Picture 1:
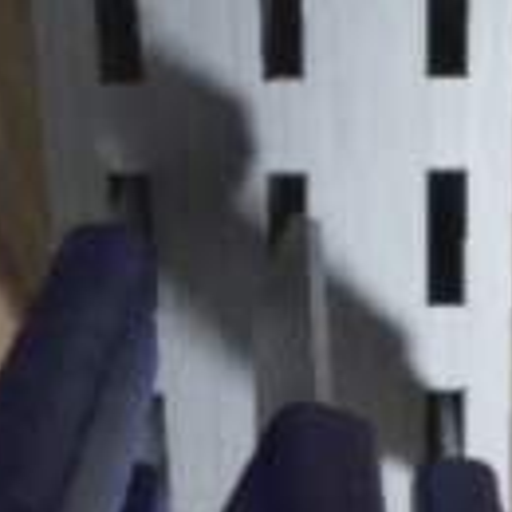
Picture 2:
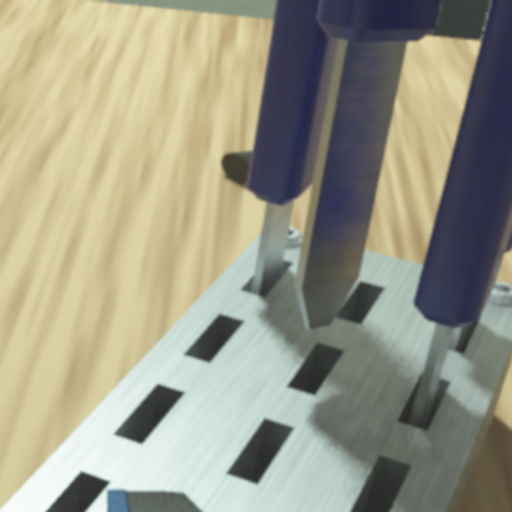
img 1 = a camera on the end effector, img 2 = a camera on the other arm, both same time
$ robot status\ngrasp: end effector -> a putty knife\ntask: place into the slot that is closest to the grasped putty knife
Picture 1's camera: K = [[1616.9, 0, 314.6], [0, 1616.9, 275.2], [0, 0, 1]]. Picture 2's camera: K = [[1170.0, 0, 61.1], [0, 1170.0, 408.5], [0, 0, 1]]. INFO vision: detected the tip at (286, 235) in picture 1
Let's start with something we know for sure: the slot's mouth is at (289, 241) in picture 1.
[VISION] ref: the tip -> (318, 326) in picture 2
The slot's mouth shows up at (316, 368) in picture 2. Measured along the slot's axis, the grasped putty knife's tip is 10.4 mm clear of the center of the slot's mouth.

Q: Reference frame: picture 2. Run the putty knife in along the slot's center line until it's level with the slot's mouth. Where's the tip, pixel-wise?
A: (307, 379)

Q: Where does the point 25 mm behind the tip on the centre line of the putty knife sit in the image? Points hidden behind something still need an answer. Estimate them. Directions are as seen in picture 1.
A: (289, 353)

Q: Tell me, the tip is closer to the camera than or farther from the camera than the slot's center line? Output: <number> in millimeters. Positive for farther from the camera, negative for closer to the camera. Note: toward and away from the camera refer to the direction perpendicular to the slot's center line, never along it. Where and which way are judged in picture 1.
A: -4.5

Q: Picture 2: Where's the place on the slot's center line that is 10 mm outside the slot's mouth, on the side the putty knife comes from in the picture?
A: (327, 317)

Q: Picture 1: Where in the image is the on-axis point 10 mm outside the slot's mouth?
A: (285, 271)

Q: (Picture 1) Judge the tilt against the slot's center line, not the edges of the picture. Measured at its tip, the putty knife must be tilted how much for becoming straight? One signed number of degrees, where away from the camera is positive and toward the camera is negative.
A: +8°

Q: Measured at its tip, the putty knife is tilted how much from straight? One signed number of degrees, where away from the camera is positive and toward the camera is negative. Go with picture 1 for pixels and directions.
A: -8°

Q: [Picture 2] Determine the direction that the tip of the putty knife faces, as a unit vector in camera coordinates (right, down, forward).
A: [-0.09, 0.90, 0.42]

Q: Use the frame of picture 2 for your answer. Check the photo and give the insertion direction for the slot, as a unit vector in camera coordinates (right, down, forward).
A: [-0.06, 0.83, 0.56]

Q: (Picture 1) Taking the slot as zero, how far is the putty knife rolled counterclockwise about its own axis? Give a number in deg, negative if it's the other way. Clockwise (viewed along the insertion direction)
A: -26

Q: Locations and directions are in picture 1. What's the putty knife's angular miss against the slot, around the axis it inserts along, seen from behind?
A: 26 degrees clockwise

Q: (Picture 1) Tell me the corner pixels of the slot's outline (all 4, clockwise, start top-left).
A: (265, 171), (308, 170), (312, 308), (270, 309)

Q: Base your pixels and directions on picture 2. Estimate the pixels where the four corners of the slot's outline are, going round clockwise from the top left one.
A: (317, 342), (344, 350), (315, 396), (285, 387)

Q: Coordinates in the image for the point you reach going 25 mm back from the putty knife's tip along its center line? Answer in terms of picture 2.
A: (347, 177)

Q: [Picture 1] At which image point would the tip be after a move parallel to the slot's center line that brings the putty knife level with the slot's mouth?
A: (289, 205)

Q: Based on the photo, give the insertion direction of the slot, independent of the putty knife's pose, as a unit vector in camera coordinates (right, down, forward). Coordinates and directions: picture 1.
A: [0.02, -0.36, 0.93]

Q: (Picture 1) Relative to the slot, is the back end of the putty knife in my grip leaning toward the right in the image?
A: Yes

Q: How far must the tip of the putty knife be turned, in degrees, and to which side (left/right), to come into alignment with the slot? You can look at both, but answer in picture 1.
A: 4 degrees, right

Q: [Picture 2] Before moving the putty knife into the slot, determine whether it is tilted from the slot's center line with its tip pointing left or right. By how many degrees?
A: 1 degree right
